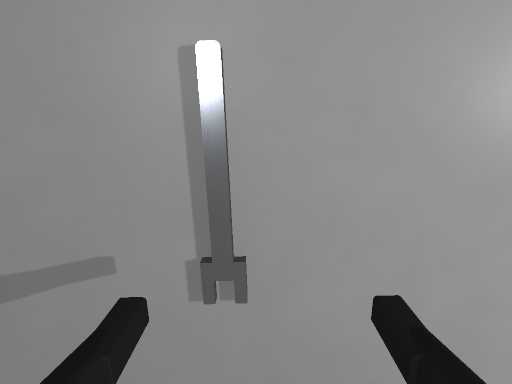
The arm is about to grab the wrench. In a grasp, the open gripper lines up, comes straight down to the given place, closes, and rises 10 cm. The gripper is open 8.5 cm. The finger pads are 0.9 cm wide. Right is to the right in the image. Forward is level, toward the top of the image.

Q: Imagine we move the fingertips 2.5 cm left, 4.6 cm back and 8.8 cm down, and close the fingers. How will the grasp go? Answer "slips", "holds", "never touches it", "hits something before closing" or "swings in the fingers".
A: never touches it

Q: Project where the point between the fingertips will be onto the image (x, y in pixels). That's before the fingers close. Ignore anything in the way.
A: [223, 283]

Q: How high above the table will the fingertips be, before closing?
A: 1.2 cm
